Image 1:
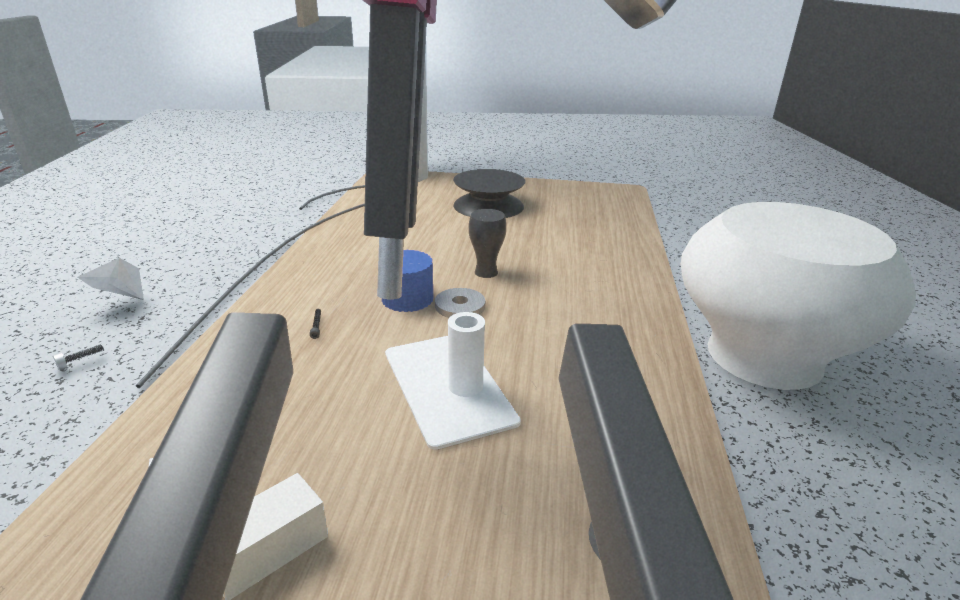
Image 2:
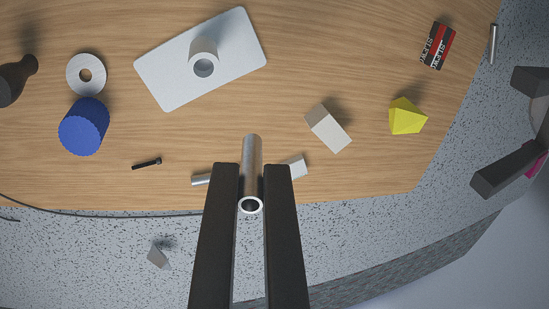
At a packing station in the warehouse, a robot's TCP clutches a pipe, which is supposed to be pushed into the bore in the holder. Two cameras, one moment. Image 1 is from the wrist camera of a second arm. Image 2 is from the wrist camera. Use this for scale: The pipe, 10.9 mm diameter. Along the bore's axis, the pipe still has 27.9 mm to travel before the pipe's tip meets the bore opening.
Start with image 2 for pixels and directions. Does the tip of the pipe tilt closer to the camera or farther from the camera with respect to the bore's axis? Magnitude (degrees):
6° farther

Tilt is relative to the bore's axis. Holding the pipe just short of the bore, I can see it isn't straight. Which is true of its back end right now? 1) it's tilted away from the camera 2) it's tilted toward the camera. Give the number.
2

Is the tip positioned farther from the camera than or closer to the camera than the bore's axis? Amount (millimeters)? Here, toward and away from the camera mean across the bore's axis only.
37.5 mm farther

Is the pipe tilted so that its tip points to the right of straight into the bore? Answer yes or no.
yes

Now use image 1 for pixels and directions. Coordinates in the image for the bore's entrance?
[466, 321]

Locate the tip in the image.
[389, 295]

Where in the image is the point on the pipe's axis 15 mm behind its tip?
[390, 263]

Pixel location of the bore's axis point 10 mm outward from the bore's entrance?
[466, 304]

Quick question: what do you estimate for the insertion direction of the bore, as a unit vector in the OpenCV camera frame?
[-0.02, 0.87, 0.50]

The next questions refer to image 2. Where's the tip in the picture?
[252, 141]

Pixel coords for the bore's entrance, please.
[203, 68]

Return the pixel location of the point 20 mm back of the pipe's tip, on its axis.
[251, 163]

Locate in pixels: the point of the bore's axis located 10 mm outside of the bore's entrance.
[203, 74]

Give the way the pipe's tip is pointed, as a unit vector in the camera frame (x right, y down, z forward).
[-0.05, -0.57, 0.82]

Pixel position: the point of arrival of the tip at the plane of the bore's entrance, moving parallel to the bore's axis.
[244, 116]

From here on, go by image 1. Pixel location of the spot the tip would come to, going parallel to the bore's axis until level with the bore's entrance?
[392, 346]

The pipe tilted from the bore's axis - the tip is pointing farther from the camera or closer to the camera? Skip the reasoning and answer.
Closer

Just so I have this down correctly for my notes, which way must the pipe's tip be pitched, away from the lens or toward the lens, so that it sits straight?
Away
